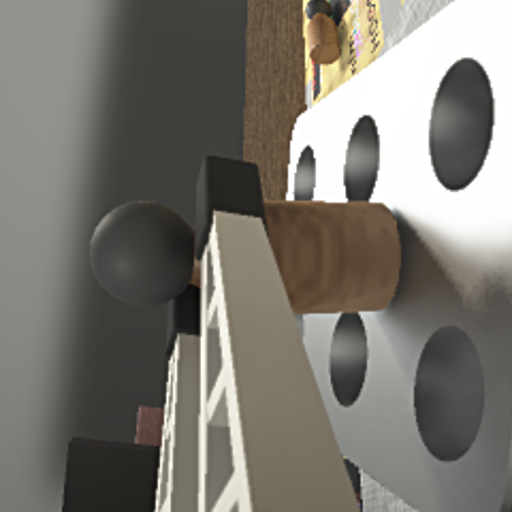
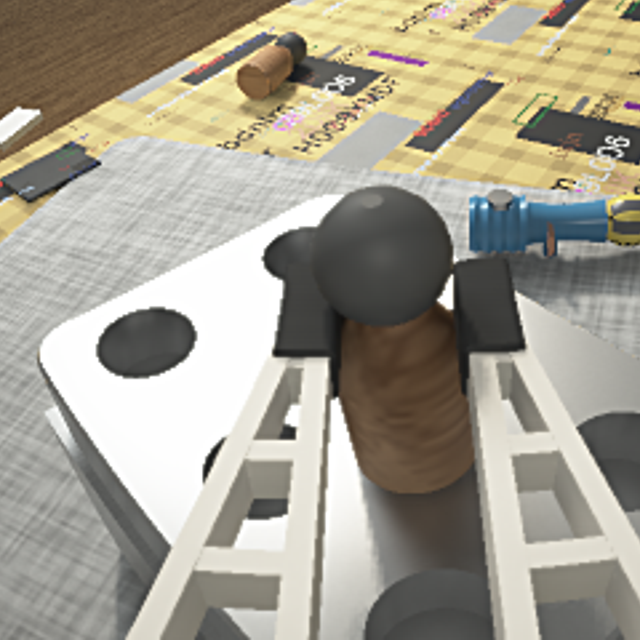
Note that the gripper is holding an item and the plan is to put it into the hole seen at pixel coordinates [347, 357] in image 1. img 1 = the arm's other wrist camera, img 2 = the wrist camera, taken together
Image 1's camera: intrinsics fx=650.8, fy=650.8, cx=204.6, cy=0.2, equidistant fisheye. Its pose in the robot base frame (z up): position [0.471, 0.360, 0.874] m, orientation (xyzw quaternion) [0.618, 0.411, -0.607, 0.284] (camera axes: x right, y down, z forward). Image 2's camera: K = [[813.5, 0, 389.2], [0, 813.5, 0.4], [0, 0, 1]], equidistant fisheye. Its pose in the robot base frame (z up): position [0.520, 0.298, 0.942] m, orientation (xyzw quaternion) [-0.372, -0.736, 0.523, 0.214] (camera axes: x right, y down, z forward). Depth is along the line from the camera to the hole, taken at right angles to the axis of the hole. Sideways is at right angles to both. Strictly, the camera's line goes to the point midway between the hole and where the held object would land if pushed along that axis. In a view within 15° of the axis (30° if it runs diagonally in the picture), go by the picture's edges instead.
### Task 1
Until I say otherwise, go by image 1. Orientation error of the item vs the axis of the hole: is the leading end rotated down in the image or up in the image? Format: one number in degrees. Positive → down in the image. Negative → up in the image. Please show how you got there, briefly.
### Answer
Leading end at [378, 255]
50 mm back along its center line: [131, 252]
If it were straight, that would be at [132, 235]
The difference has a component of 16.6 px down in the image
At about 5.12 px/mm, that's 16.6 / 5.12 = 3.2 mm
Its back end leans asin(3.2 / 50) = 4° that way, so its leading end points up in the image
=> -4

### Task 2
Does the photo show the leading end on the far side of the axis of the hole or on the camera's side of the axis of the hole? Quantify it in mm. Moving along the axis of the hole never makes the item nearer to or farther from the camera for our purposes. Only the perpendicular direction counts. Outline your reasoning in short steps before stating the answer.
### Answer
Image 1: leading end at [378, 255], hole at [347, 357]
Image 2: leading end at [416, 443], hole at [263, 468]
Let g be the gap along the axis, d the offset away from image 1's camera, and s the offset downward in image 1
s ≈ -22.5 mm
In image 1 it looks -5.9 mm out along the axis: 0.93 g + 0.36 d + 0.03 s = -5.9
In image 2 it looks -3.4 mm out along the axis: 0.61 g + 0.71 d - 0.35 s = -3.4
Solving: g = 0.8 mm, d = -16.6 mm
=> Camera's side, 16.6 mm

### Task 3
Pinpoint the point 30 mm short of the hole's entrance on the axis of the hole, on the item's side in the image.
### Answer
[215, 353]

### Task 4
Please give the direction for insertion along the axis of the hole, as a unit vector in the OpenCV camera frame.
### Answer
[0.98, 0.15, 0.10]

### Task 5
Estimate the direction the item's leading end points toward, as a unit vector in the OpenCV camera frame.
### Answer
[0.99, 0.09, 0.12]

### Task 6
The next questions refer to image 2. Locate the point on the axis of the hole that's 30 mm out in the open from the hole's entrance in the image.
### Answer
[231, 359]

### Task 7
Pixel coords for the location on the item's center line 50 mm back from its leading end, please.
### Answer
[379, 243]

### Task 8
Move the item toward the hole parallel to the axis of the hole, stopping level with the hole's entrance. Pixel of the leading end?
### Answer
[416, 446]

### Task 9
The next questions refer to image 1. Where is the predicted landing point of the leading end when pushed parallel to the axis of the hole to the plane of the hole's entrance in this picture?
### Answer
[382, 256]

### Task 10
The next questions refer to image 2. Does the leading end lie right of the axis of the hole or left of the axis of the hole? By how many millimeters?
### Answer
Right, 28.0 mm

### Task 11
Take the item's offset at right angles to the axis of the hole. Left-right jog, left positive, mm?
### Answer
28.0 mm
